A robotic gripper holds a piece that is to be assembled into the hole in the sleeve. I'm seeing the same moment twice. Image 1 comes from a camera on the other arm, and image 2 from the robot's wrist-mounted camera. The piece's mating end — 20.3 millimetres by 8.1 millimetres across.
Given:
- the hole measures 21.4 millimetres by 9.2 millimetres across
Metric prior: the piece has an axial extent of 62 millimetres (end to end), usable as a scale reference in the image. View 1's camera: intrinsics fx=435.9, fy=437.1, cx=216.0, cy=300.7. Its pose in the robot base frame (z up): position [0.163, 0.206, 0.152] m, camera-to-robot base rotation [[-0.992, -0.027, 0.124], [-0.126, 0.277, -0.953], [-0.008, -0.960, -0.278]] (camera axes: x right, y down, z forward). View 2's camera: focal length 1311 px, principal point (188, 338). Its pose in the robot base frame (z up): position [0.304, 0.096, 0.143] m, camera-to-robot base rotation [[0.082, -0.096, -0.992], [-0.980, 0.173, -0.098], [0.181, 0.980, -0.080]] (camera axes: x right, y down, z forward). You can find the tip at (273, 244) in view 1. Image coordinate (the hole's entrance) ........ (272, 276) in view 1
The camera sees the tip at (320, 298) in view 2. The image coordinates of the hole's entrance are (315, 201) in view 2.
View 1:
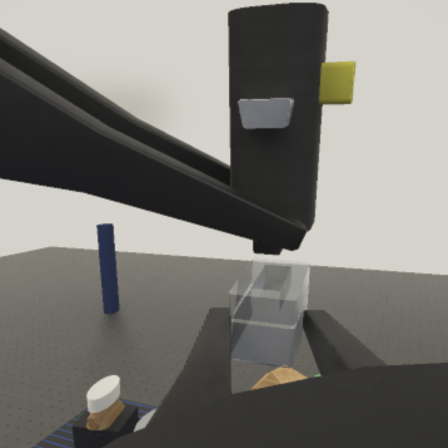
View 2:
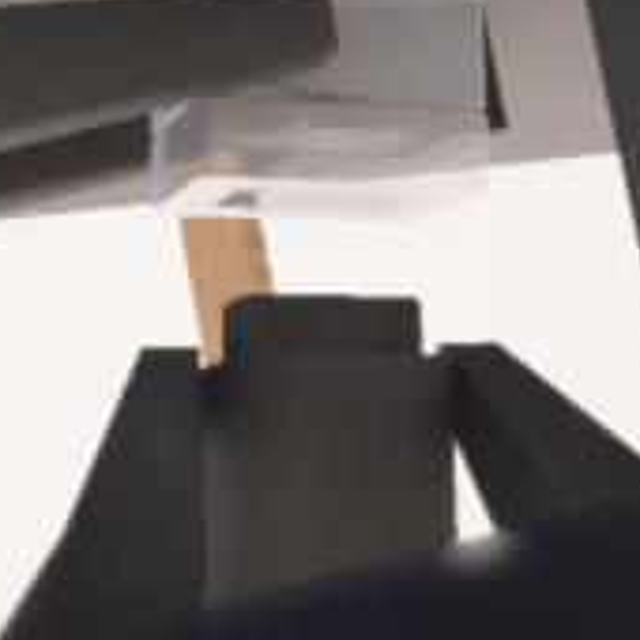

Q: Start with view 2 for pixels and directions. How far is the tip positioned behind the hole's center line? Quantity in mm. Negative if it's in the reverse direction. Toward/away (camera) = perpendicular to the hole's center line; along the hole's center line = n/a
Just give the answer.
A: 0

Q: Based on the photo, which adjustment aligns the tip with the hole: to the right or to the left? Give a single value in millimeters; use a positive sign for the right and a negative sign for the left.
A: 0

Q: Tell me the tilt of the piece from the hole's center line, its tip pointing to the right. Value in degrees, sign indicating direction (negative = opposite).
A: 0

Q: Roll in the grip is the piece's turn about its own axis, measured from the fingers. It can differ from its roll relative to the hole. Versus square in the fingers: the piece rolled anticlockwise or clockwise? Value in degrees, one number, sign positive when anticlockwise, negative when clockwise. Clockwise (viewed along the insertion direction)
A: -16
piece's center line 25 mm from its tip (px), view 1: (275, 162)
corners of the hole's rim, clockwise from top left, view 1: (265, 264), (291, 266), (280, 291), (250, 288)
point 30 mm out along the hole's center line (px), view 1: (274, 182)
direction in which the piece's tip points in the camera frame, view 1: [0.03, 0.90, 0.42]
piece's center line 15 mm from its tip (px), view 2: (325, 435)
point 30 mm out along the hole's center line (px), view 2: (324, 474)
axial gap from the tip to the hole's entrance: 11 mm
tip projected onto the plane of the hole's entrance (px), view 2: (317, 201)
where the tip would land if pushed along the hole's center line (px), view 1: (272, 276)

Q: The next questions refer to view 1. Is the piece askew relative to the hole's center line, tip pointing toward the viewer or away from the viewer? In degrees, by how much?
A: 0°
